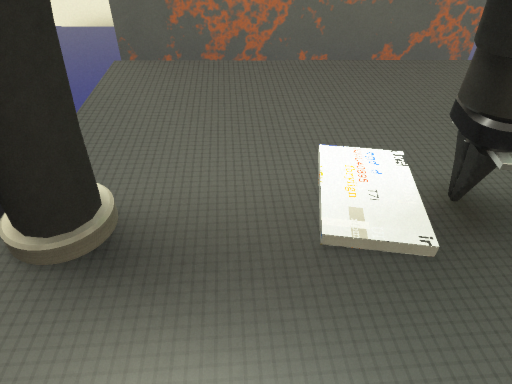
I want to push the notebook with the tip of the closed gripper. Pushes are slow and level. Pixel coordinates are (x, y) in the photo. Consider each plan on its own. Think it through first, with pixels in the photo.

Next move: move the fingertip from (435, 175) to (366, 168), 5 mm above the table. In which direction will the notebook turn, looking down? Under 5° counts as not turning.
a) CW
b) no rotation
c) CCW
Center of mass: (367, 191)
Looking along the push, its line passes 44 mm right of the center of mass.
Pushing on the right turns it counterclockwise.
Answer: c

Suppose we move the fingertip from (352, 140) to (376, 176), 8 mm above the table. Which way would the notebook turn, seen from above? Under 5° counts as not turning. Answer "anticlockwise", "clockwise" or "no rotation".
Center of mass: (367, 191)
Looking along the push, its line passes 18 mm left of the center of mass.
Pushing on the left turns it clockwise.
Answer: clockwise

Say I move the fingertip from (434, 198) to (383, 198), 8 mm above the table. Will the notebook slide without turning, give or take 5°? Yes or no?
Center of mass: (367, 191)
Looking along the push, its line passes 14 mm left of the center of mass.
Pushing on the left turns it clockwise.
Answer: No

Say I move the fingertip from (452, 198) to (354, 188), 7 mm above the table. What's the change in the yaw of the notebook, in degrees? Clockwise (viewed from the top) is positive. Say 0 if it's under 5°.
Center of mass: (367, 191)
Looking along the push, its line passes 1 mm right of the center of mass.
That leaves almost no lever to turn it.
Answer: 0

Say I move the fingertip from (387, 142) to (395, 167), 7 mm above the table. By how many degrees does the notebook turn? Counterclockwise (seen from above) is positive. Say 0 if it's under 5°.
Center of mass: (367, 191)
Looking along the push, its line passes 36 mm left of the center of mass.
Pushing on the left turns it clockwise.
Answer: -10
